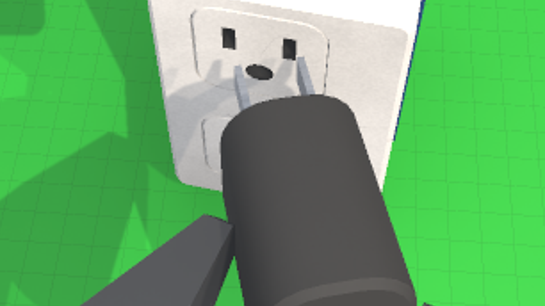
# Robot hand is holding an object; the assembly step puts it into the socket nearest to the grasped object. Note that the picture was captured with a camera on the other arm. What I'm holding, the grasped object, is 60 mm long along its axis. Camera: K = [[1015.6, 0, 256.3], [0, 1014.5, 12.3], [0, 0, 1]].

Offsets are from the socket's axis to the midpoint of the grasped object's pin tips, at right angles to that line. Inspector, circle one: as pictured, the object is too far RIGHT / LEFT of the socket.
Right
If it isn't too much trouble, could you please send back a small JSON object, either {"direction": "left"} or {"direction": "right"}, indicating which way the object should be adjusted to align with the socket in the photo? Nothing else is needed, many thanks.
{"direction": "left"}
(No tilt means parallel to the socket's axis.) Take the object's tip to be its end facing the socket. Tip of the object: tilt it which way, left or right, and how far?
21° to the right
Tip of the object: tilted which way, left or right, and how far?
21° to the left
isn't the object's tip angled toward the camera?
no
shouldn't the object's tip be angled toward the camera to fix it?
yes
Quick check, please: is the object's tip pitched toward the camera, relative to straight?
No
